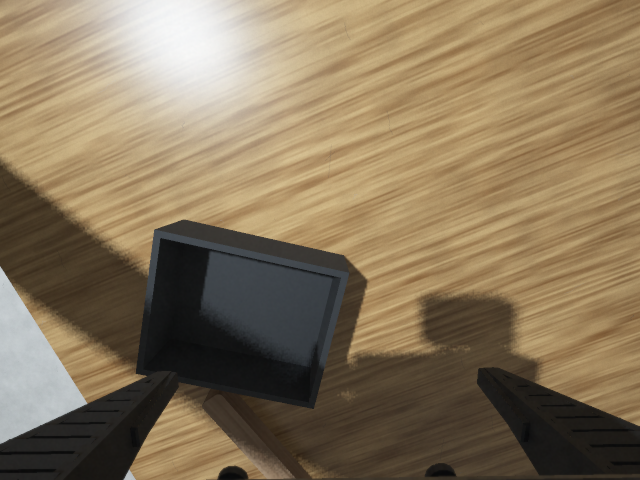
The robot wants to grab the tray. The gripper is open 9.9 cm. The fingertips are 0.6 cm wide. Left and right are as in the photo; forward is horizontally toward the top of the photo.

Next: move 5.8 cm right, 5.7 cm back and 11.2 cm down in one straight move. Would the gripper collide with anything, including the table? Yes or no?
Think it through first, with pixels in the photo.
Path of the gripper's tip: (327, 377) to (404, 350)
Height above the table: 12.3 cm to 1.1 cm
After 11.1 cm, a finger hits the tray at (318, 365).
Answer: Yes
